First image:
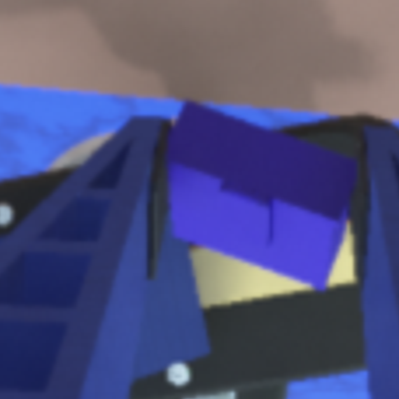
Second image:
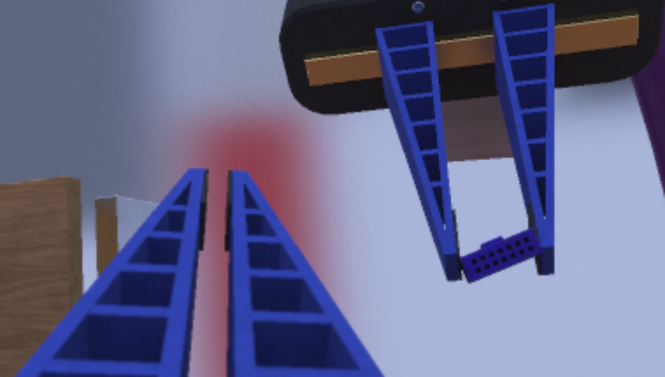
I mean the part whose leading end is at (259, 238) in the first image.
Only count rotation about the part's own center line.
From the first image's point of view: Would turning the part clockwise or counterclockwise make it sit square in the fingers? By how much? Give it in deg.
counterclockwise, 19°
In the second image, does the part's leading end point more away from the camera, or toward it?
toward
